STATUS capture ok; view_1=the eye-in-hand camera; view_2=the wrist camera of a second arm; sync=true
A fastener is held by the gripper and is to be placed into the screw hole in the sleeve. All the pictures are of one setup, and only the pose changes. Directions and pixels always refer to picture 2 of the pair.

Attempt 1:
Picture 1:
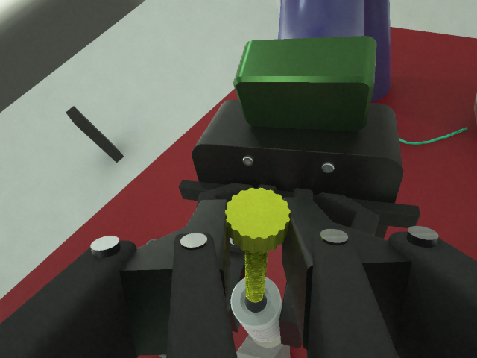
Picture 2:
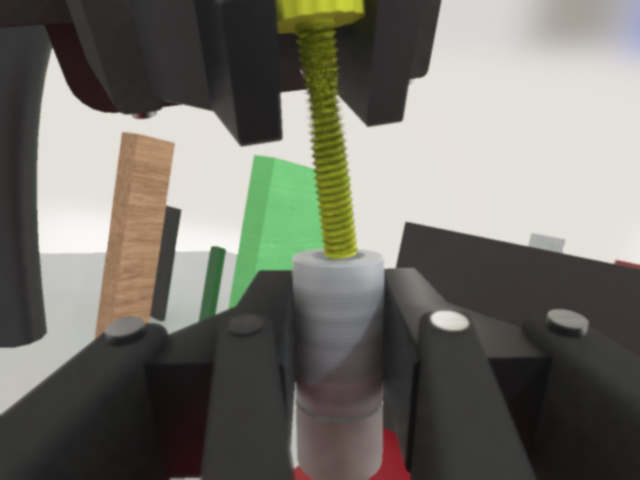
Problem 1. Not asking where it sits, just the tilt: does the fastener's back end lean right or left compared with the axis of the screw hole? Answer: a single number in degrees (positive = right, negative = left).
-6
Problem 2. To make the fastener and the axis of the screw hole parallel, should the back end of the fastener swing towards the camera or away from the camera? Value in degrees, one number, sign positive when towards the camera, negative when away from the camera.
-11
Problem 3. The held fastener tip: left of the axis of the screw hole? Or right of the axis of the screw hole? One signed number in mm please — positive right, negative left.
0.5
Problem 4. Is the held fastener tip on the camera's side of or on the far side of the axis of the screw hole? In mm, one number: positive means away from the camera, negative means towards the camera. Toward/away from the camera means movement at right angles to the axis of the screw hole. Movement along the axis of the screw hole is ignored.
-1.6
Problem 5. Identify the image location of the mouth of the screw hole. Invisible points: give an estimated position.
(338, 255)
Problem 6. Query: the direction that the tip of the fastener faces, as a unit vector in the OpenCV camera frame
[0.12, 0.94, 0.32]

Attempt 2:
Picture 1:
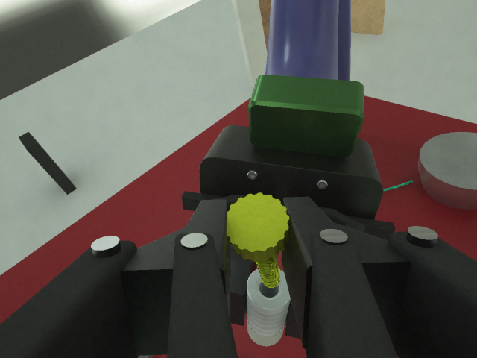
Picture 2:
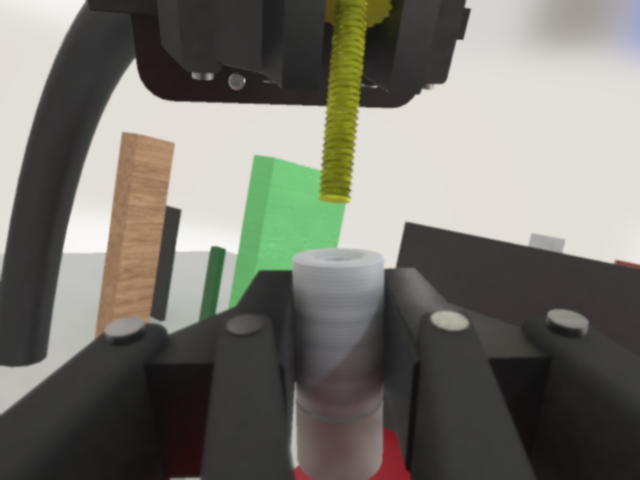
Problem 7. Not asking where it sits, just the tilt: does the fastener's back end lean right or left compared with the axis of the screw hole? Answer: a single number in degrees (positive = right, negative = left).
5
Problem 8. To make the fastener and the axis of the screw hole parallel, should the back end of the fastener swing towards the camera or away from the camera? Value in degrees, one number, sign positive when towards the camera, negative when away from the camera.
11
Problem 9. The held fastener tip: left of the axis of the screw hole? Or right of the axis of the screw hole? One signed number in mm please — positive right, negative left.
-0.6
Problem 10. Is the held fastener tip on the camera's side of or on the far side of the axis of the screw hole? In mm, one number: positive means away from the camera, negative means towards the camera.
2.0
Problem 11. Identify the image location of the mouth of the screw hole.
(338, 255)
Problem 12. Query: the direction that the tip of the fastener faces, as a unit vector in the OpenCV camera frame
[-0.09, 0.99, -0.05]

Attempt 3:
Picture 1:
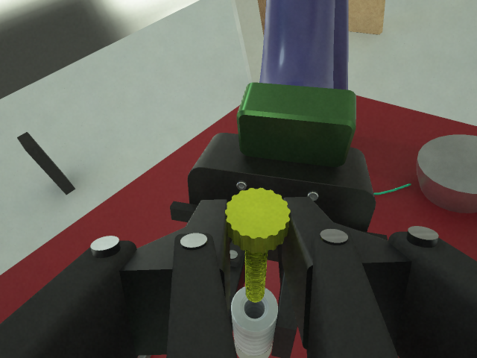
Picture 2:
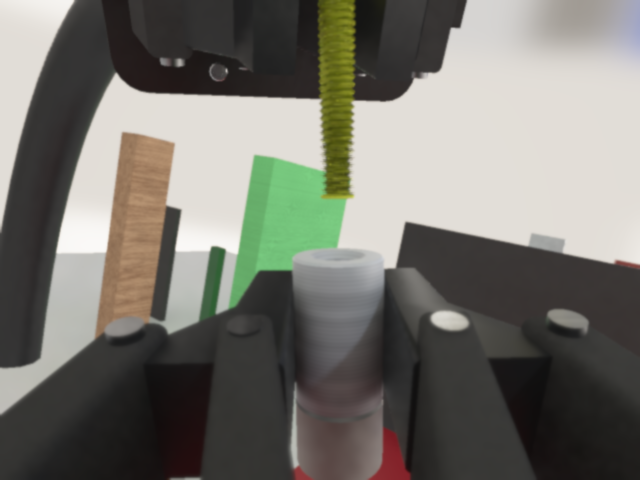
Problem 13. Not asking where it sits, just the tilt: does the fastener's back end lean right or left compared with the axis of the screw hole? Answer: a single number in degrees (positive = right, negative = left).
0
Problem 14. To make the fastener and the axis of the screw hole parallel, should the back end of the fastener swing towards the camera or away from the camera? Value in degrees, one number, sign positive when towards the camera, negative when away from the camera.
0
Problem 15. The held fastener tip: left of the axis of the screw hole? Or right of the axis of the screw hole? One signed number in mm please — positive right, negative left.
0.0
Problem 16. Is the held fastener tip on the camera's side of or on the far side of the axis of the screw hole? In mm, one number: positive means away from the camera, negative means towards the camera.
0.0
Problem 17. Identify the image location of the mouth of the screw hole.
(338, 255)
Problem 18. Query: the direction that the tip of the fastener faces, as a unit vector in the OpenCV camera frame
[0.01, 0.99, 0.15]
